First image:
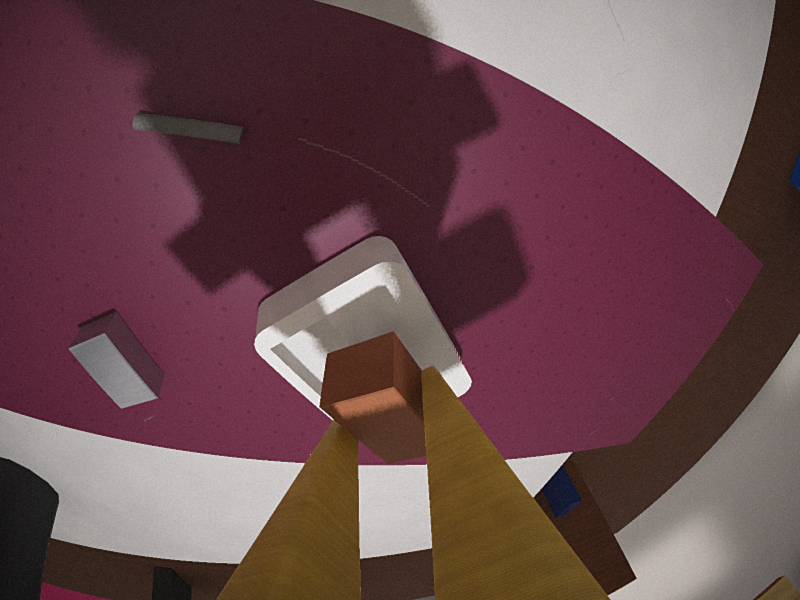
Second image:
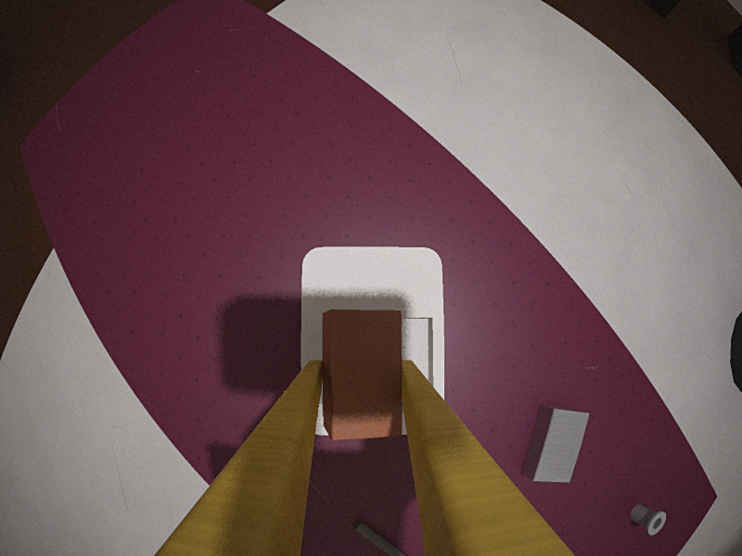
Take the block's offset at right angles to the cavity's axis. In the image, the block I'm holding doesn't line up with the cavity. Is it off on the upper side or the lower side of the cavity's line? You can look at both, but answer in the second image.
upper

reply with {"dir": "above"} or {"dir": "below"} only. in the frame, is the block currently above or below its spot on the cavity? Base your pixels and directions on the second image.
{"dir": "above"}

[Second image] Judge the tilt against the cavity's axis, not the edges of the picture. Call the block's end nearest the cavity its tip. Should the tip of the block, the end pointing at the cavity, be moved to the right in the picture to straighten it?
Yes

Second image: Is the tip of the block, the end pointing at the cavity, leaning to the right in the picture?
No

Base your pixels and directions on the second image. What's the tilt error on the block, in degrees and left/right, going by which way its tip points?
13.6° left

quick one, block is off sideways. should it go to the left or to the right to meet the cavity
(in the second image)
to the right

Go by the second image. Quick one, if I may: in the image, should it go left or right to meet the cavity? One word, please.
right
